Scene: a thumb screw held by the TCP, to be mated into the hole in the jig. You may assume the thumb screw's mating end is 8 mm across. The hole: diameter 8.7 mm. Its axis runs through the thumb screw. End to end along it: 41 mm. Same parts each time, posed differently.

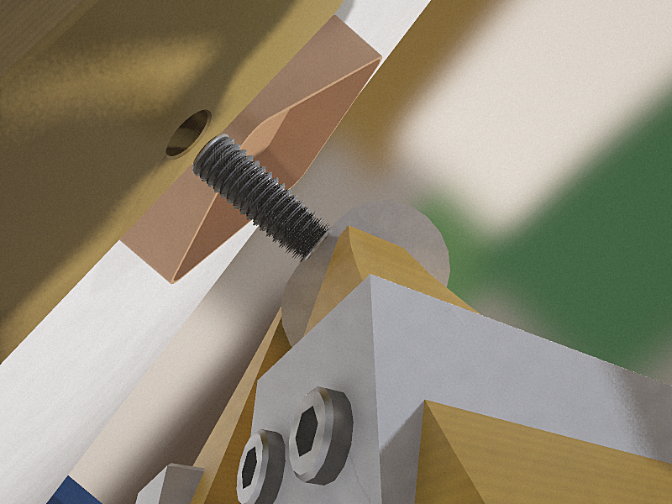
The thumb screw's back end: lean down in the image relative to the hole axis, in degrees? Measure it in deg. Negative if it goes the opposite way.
0
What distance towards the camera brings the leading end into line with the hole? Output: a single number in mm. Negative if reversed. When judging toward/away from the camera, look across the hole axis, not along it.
0.0
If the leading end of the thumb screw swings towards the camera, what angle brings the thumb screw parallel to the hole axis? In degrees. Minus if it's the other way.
0

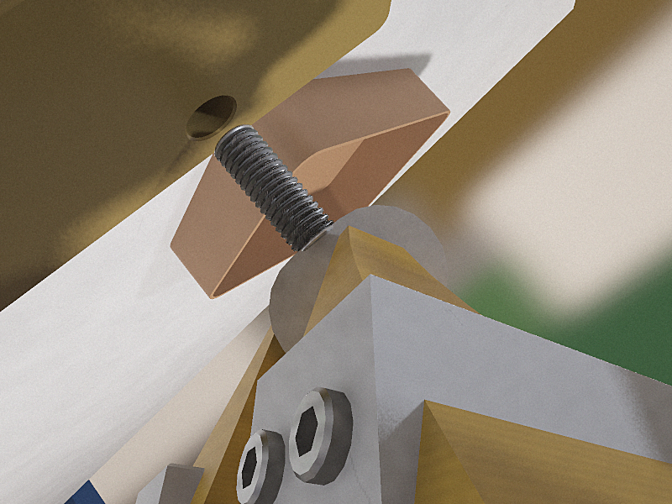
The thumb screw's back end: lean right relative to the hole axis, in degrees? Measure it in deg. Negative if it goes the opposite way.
0
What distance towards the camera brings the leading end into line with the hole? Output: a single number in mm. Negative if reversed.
2.2
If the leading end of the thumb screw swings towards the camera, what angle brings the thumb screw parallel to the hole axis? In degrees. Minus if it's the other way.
0
